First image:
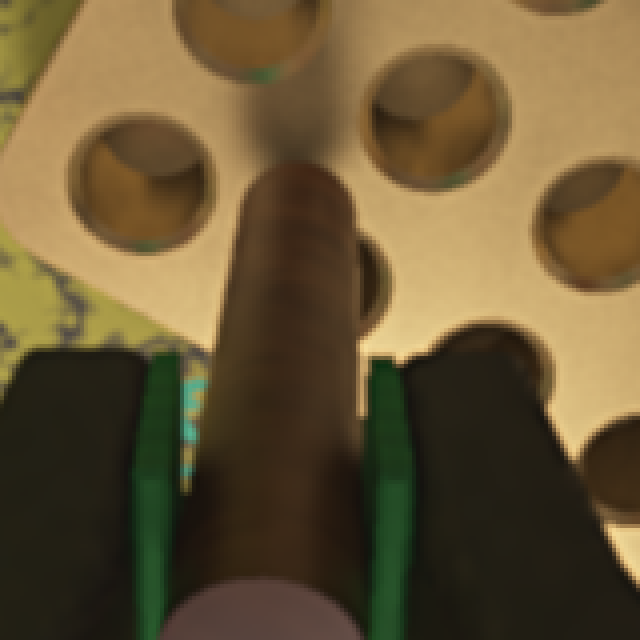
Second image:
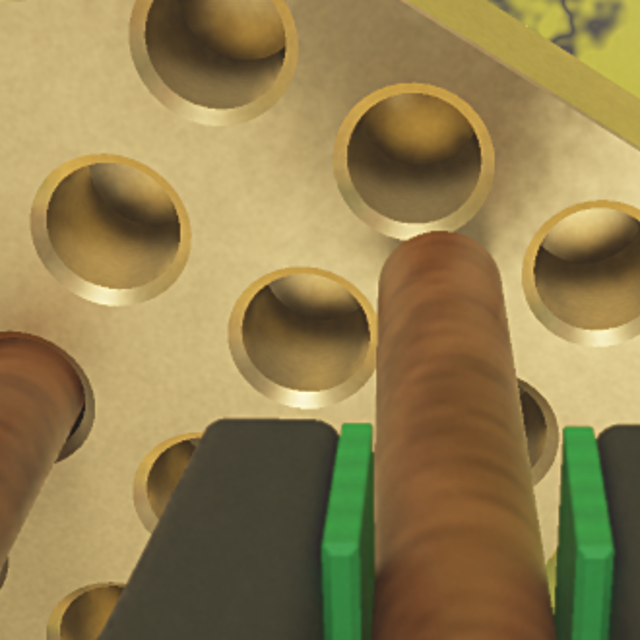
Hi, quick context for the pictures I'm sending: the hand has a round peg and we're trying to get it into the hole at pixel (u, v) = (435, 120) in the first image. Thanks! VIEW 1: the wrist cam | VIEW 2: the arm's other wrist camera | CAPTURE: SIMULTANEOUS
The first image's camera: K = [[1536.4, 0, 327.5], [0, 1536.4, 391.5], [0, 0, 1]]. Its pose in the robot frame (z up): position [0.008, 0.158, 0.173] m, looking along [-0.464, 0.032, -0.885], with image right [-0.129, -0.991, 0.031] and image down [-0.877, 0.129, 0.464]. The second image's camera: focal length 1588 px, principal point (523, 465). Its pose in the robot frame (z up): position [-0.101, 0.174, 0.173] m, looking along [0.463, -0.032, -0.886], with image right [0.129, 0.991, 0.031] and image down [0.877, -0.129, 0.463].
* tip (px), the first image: (297, 218)
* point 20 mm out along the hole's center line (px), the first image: (456, 189)
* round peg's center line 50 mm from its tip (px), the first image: (278, 461)
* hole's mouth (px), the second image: (305, 338)
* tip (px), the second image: (440, 289)
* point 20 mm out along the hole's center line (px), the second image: (284, 426)
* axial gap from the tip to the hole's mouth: 0.7 cm
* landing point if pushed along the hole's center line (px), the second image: (441, 264)
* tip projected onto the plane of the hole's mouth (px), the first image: (297, 195)
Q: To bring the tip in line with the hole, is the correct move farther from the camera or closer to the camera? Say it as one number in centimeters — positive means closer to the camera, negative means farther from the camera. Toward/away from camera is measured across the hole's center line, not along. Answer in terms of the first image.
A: 0.5
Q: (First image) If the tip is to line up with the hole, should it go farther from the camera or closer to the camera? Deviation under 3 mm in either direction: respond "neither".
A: closer
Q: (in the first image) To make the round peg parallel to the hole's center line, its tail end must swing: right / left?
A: right
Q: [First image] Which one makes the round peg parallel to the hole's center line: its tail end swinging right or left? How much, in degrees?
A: right, 2°
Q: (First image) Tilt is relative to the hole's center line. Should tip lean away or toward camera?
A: toward
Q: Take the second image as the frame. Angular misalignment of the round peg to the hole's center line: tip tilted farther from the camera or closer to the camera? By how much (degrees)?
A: closer, 1°
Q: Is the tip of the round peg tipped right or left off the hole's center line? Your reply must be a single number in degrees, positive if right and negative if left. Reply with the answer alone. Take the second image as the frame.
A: -3
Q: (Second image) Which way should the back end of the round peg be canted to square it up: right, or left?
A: It should be canted left.
